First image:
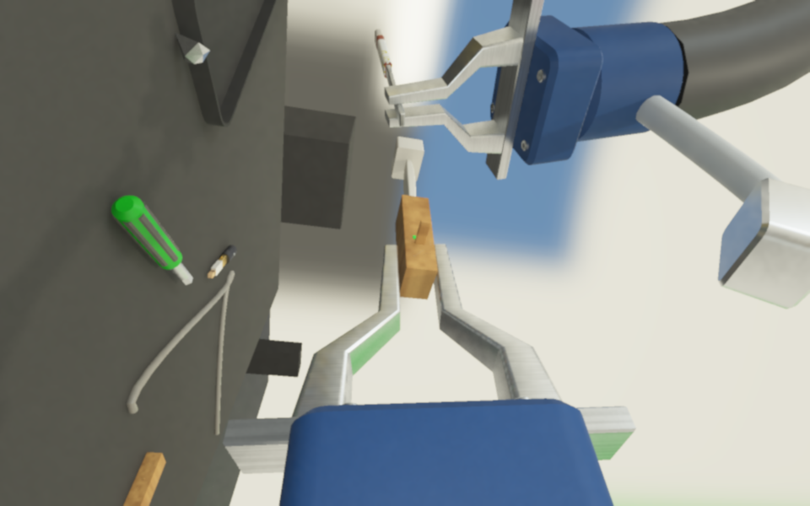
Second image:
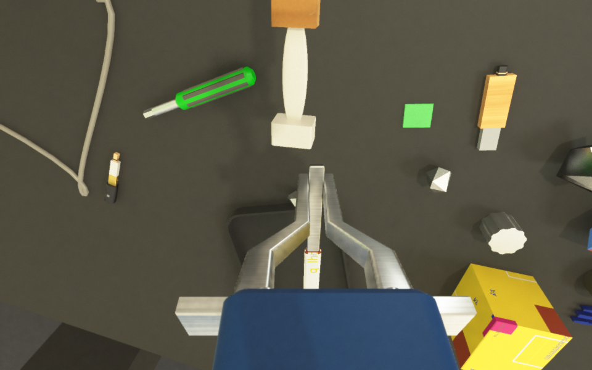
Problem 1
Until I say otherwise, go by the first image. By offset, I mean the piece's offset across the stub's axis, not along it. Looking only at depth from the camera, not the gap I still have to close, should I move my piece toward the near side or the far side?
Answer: Toward the near side.
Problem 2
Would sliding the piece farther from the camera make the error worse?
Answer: Yes
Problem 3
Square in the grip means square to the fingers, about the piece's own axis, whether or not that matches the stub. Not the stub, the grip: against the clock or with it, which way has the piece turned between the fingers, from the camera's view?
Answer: with
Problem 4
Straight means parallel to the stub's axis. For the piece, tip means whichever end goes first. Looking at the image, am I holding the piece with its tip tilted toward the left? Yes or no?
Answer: No
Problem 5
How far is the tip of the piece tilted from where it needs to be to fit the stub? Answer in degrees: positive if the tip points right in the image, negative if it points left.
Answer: +5.3°
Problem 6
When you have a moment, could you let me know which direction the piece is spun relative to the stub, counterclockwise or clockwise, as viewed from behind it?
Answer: Clockwise
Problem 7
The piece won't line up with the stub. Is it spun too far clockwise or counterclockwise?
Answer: It's spun 10.4° too far clockwise.
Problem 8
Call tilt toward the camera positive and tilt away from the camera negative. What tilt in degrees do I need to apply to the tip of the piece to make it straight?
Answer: +2.7°
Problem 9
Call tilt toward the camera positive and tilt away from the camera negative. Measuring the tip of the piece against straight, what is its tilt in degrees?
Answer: -2.7°
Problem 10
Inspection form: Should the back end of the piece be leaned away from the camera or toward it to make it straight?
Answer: The back end should be leaned 2.7° away from the camera.
